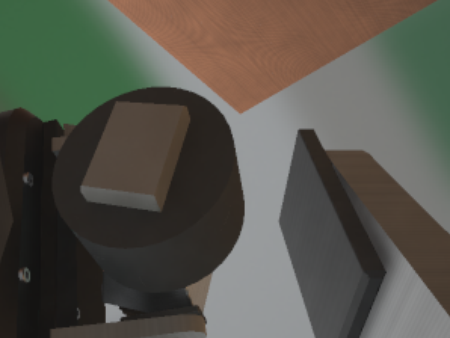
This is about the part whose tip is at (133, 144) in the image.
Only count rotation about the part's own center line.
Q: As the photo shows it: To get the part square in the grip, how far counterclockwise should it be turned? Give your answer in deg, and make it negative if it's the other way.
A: 22

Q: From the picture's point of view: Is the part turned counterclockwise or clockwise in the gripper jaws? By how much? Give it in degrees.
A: 22° clockwise

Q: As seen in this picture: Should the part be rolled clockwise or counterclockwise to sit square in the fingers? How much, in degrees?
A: 22° counterclockwise

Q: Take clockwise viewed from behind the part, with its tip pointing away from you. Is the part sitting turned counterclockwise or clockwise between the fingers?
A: counterclockwise

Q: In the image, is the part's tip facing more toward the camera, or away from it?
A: toward
